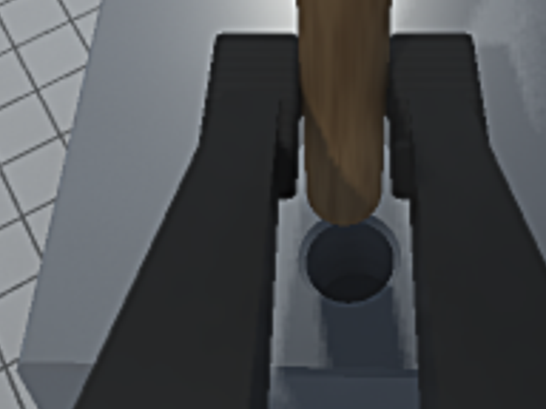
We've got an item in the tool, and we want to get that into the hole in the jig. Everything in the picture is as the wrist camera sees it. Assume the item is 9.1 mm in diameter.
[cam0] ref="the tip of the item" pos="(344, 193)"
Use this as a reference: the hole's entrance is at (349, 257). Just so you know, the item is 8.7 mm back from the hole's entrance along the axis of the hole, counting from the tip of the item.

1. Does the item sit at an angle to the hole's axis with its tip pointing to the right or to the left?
left
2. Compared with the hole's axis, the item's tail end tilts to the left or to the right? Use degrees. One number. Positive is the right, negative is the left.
3.1
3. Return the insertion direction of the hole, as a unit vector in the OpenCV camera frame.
[0.06, 0.70, 0.71]
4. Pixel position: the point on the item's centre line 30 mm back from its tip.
(344, 62)
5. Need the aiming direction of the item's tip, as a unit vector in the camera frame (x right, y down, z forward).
[0.00, 0.64, 0.77]
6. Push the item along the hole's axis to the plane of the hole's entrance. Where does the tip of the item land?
(348, 229)
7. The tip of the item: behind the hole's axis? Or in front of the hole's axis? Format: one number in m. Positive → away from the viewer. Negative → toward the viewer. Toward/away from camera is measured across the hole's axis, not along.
0.0038
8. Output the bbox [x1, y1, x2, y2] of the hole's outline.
[305, 217, 393, 299]
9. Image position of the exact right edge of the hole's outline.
(393, 251)
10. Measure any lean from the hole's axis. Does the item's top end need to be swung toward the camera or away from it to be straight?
The top end needs to be swung away from the camera.
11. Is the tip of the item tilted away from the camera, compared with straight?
Yes
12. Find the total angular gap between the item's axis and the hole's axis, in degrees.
6.4°
